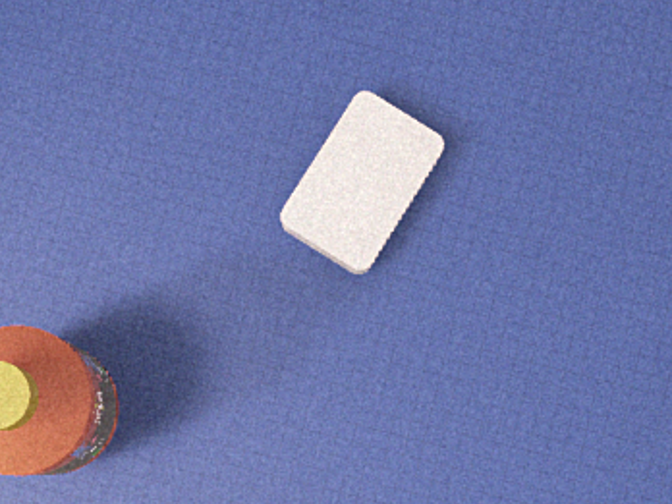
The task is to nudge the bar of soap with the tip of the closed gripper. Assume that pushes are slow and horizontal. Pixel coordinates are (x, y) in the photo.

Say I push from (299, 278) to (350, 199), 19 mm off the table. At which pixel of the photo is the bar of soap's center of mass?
(361, 183)

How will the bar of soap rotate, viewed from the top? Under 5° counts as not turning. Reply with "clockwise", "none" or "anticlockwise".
none
